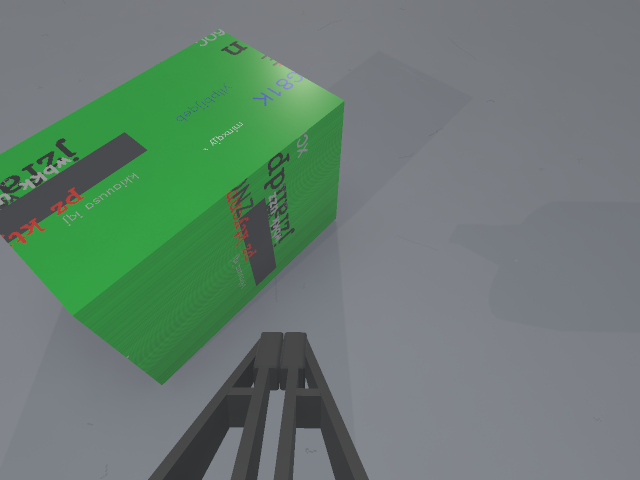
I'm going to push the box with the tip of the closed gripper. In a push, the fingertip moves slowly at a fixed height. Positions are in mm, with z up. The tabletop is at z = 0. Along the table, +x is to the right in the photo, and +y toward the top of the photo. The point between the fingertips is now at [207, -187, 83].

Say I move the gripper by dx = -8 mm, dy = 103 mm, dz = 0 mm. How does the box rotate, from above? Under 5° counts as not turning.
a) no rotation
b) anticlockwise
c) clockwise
b

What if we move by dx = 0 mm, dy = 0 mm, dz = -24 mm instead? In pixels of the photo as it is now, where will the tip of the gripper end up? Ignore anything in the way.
[288, 365]

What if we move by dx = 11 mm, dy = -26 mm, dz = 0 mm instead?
[320, 439]
